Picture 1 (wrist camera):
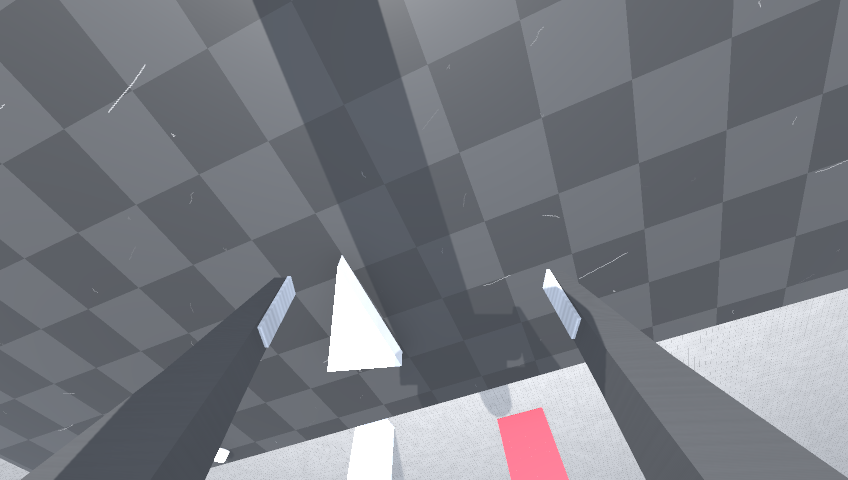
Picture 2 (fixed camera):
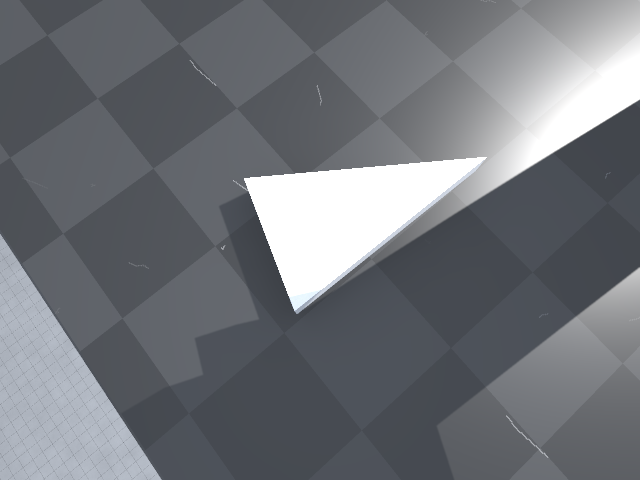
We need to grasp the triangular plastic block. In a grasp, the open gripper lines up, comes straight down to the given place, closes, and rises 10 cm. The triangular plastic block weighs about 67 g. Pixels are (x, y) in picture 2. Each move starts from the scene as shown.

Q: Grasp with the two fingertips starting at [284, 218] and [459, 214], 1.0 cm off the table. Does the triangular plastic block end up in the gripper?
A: No

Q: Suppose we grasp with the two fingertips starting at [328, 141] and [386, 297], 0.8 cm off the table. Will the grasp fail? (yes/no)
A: no

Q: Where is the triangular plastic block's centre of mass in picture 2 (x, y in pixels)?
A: [342, 218]

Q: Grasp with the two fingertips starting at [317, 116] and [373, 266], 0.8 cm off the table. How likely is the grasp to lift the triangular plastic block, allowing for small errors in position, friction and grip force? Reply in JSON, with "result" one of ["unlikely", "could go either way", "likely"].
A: {"result": "likely"}

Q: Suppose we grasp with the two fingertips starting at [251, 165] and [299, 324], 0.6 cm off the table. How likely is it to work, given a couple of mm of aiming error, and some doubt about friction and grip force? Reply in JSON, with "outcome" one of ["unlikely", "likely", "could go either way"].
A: {"outcome": "likely"}

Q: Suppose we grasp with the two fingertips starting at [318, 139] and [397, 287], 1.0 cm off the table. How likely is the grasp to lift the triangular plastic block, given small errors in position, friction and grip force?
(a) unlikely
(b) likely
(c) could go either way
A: b
